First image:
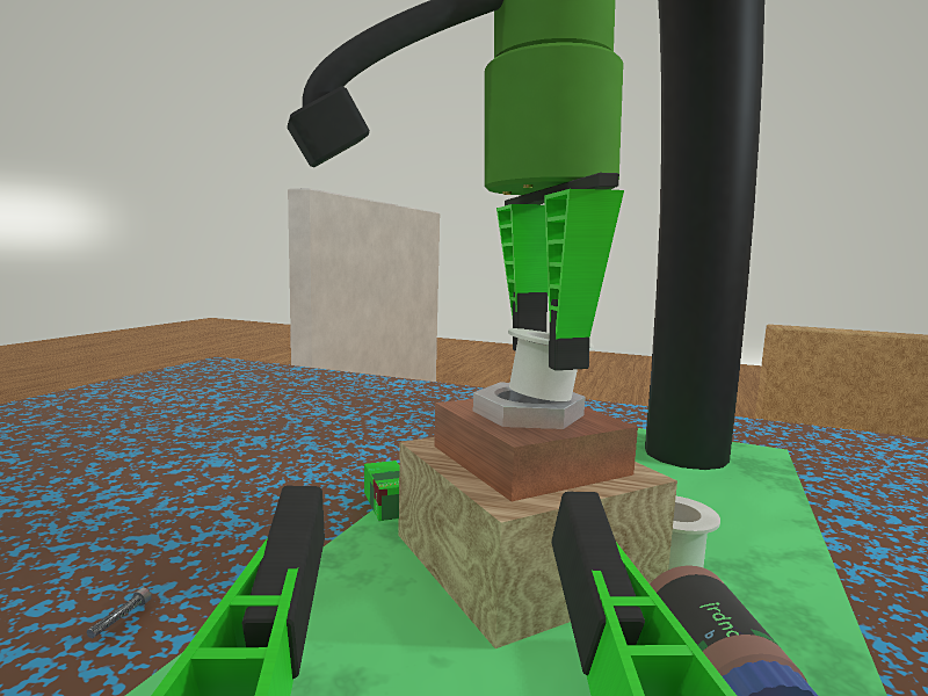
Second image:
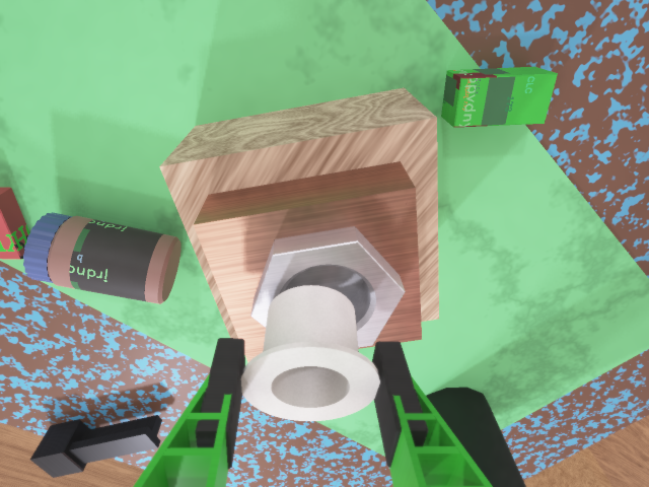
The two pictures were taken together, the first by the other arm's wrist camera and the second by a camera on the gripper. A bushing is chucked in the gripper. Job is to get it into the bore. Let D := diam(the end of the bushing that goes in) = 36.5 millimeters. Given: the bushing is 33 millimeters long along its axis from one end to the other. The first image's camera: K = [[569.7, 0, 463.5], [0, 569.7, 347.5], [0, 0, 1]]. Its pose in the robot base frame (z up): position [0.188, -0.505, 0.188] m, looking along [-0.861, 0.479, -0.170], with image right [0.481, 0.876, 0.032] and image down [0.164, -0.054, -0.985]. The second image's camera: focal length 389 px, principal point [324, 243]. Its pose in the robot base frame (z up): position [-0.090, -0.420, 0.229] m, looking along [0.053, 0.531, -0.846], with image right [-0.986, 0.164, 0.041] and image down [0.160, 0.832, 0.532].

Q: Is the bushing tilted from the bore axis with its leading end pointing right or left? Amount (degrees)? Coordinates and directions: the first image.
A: Left, 7.6°
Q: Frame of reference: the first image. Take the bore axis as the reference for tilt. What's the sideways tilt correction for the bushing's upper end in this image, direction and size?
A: Left, 7.6°
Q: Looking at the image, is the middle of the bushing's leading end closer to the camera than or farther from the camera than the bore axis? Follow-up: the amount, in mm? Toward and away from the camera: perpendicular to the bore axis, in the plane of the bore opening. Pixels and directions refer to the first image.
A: Closer, 4.4 mm
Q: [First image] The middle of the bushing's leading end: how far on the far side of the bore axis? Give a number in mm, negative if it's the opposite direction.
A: -4.4
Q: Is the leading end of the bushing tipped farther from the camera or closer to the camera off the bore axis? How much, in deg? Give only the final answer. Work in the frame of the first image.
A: Closer, 2.3°
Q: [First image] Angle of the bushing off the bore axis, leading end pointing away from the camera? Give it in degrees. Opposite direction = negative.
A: -2.3
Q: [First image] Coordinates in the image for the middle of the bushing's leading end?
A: [540, 392]
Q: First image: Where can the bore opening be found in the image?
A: [529, 394]
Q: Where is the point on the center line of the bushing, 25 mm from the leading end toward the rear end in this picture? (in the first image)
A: [548, 350]
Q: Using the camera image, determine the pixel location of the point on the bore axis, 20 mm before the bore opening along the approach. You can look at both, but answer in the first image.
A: [531, 361]
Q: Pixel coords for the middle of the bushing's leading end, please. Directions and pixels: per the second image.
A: [311, 315]
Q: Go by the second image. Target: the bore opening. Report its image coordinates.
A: [327, 304]
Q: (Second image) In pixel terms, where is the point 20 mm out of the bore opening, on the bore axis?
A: [329, 339]
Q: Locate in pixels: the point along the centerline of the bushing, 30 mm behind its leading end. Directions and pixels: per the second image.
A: [310, 381]
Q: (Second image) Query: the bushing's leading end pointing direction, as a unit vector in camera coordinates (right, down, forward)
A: [-0.02, -0.64, 0.77]
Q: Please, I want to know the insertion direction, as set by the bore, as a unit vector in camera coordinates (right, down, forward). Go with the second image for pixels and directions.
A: [-0.04, -0.53, 0.85]
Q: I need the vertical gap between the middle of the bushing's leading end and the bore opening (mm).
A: 2.7 mm
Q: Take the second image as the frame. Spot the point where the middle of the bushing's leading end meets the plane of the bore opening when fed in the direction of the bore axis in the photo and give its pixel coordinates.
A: [311, 311]
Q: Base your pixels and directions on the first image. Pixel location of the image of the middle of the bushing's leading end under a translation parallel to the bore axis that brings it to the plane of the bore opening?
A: [539, 396]
